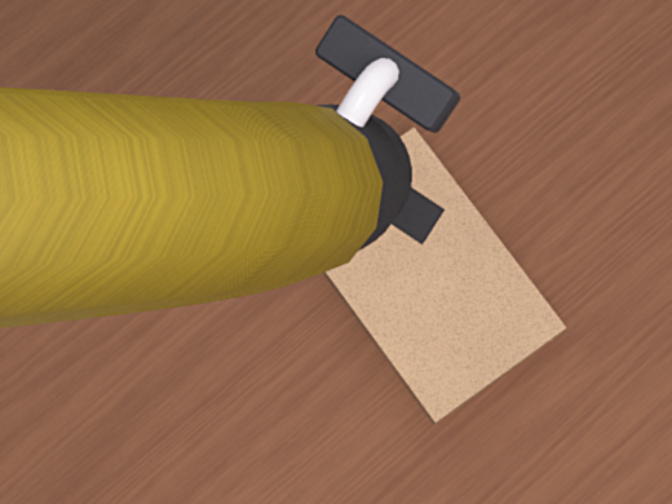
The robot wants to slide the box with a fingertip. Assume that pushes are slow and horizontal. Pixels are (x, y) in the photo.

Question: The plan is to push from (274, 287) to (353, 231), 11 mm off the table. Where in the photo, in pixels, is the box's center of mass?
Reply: (423, 275)

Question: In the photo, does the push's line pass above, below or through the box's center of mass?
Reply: Above it

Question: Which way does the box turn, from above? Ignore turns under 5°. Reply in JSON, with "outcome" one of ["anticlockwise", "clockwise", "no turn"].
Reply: {"outcome": "clockwise"}
